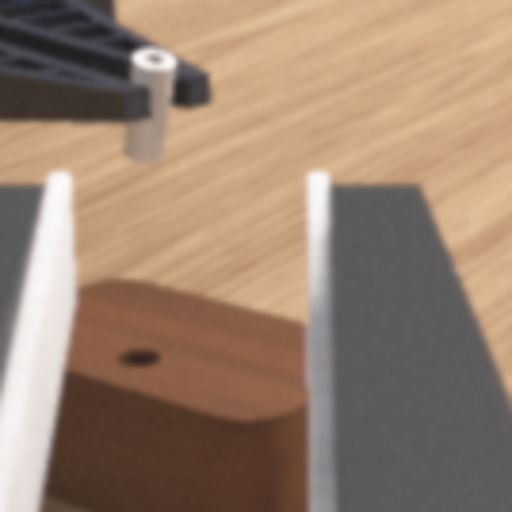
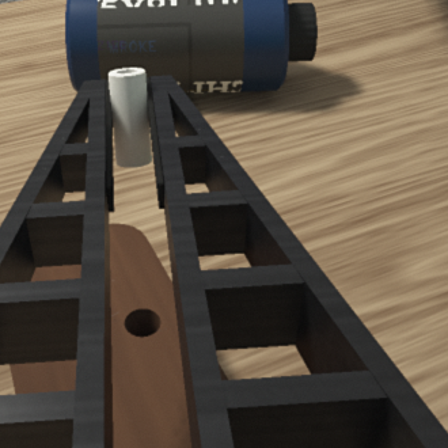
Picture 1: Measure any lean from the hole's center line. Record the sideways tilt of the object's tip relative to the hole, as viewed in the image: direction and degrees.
Left, 8.0°

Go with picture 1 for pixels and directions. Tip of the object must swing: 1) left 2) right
2

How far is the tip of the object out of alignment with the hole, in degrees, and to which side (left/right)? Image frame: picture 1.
8.0 degrees, left

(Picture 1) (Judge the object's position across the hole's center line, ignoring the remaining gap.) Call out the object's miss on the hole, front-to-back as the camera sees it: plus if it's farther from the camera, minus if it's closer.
-3 mm

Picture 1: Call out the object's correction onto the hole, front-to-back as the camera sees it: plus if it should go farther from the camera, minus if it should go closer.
+3 mm

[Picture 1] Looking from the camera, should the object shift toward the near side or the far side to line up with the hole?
Far side

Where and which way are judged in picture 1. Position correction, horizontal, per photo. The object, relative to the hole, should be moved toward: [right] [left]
Left

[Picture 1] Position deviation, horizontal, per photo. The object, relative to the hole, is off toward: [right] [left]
Right

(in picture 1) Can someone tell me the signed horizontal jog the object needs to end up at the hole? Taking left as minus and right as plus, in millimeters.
-2 mm

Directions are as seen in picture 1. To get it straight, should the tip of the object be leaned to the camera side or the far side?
Lean it 11.2° to the camera side.

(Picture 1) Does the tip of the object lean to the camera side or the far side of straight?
It leans to the far side, by 11.2°.

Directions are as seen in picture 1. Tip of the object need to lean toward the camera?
Yes
